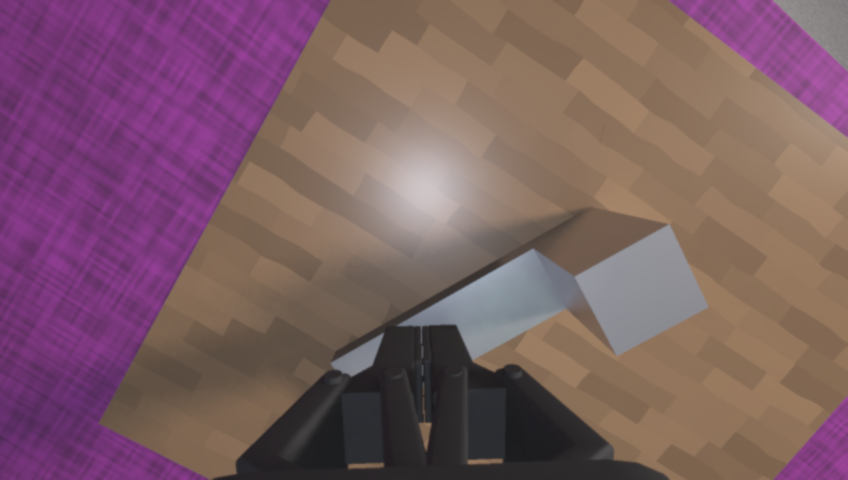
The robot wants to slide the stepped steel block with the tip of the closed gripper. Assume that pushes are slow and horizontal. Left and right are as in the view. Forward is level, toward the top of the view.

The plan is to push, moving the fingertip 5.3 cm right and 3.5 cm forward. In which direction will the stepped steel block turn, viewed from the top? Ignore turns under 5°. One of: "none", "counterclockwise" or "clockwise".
clockwise
